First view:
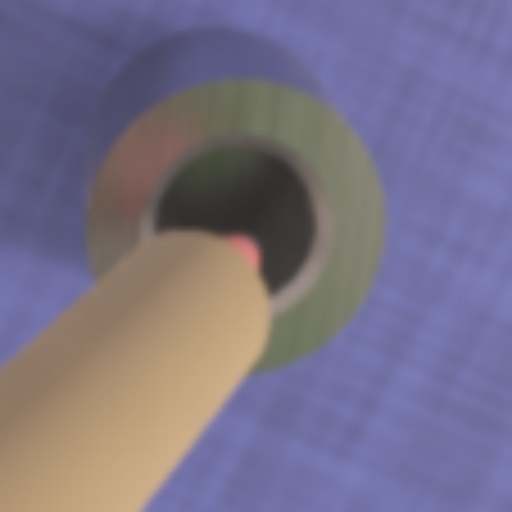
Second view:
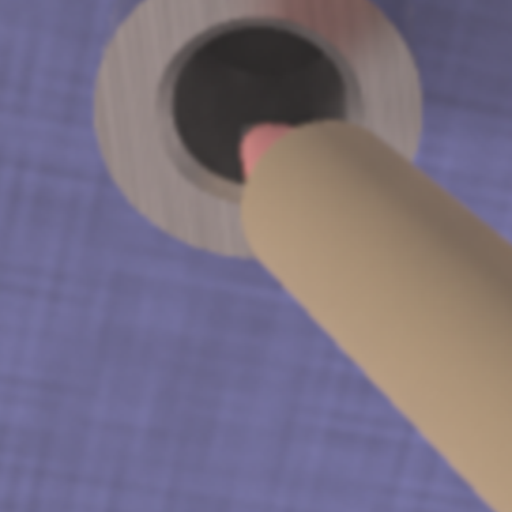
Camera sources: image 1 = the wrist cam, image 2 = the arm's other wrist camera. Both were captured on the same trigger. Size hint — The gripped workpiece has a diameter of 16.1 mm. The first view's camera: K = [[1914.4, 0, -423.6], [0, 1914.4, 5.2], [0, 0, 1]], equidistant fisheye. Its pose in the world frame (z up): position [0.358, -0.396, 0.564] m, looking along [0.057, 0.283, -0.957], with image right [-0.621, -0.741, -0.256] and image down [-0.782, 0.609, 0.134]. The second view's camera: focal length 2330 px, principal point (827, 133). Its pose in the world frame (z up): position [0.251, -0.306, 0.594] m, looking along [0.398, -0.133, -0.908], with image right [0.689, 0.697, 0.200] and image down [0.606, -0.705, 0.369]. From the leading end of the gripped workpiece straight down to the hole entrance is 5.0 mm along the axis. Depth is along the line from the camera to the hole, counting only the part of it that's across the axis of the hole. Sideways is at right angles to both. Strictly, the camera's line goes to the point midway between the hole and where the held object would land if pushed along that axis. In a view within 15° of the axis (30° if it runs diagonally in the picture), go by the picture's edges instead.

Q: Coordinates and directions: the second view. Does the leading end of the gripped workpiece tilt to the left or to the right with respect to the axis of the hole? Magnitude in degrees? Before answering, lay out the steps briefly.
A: Leading end at (247, 131)
50 mm back along its center line: (418, 288)
If it were straight, that would be at (232, 351)
The difference has a component of 181.5 px to the right
At about 12.07 px/mm, that's 181.5 / 12.07 = 15.0 mm
Its tail end leans asin(15.0 / 50) = 17° that way, so its leading end points to the left
Answer: left, 17 degrees
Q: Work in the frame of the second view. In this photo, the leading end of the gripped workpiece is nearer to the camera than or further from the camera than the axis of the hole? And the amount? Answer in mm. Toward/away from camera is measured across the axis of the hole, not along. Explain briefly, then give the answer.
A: The second view: leading end at (247, 131), hole at (260, 113)
The first view: leading end at (251, 243), hole at (237, 230)
Let g be the gap along the axis, d the offset away from the second view's camera, and s the offset to the right in the second view
s ≈ -1.1 mm
In the second view it looks 2.0 mm out along the axis: 0.36 g + 0.93 d + 0.01 s = 2.0
In the first view it looks 1.8 mm out along the axis: 0.26 g - 0.8 d - 0.54 s = 1.8
Solving: g = 5.2 mm, d = 0.2 mm
Answer: further, 0.2 mm
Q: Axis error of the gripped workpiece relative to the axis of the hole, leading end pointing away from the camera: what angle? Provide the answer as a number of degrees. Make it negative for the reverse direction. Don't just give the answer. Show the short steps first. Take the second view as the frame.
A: Leading end at (247, 131)
50 mm back along its center line: (418, 288)
If it were straight, that would be at (232, 351)
The difference has a component of 56.5 px nearer to the camera
At about 10.66 px/mm, that's 56.5 / 10.66 = 5.3 mm
Its tail end leans asin(5.3 / 50) = 6° that way, so its leading end points further from the camera
Answer: 6
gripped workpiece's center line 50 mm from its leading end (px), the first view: (108, 398)
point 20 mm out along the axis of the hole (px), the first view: (252, 280)
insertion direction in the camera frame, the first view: [0.26, -0.13, 0.96]
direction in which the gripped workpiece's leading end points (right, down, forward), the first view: [0.55, -0.15, 0.82]
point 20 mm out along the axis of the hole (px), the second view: (256, 187)
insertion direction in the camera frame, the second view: [-0.20, -0.37, 0.91]
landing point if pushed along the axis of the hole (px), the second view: (249, 113)
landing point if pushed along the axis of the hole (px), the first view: (247, 231)
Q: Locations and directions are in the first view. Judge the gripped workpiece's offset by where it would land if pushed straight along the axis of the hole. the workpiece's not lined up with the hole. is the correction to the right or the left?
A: to the left
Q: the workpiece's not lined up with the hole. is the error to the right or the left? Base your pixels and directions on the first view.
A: to the right
